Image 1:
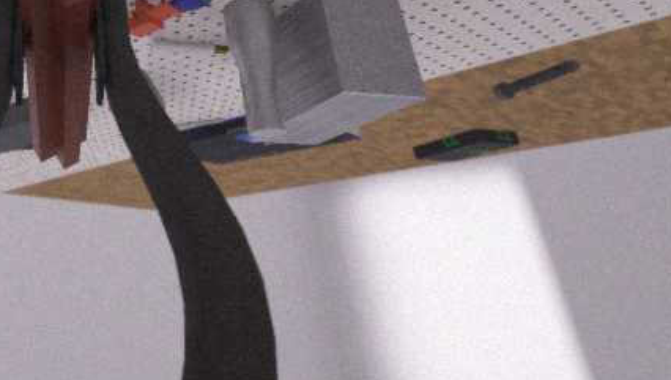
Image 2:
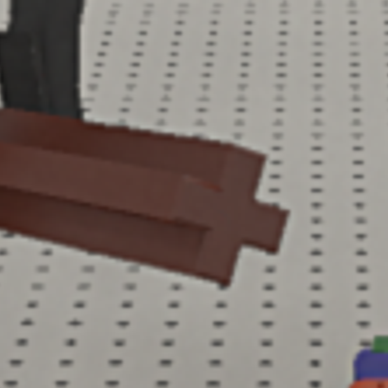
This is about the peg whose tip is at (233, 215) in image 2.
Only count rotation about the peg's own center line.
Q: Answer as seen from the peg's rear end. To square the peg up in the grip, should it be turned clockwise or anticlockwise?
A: clockwise
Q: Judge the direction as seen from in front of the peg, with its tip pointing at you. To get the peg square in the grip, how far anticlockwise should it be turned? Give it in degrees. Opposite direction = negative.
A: +27.2
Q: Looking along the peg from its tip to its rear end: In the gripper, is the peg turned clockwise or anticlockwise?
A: clockwise
